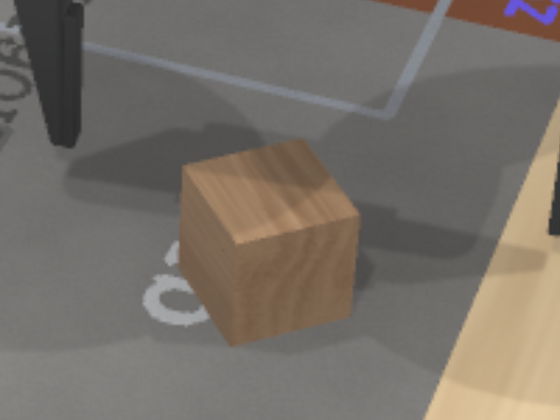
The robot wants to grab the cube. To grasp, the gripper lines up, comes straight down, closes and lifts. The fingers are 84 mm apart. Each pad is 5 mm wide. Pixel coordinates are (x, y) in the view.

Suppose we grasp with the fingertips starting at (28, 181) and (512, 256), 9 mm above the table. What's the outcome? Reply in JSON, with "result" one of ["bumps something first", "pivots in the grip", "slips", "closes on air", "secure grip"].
{"result": "slips"}
